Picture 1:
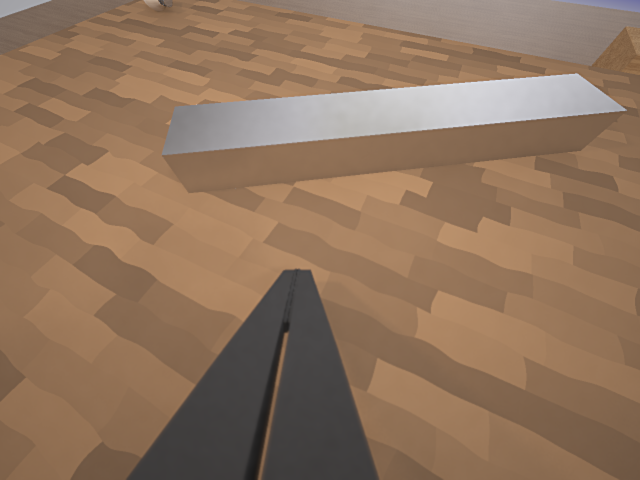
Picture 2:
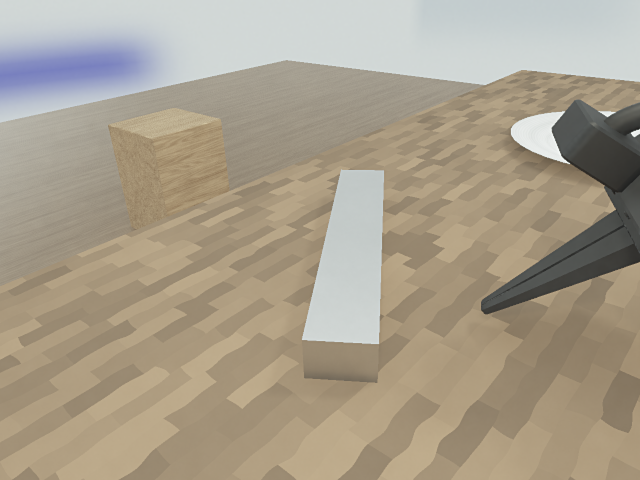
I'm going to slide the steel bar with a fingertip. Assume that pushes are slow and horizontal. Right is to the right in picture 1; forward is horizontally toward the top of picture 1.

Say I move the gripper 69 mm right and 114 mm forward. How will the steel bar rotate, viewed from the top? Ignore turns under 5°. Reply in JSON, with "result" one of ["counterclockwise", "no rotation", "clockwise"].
{"result": "no rotation"}
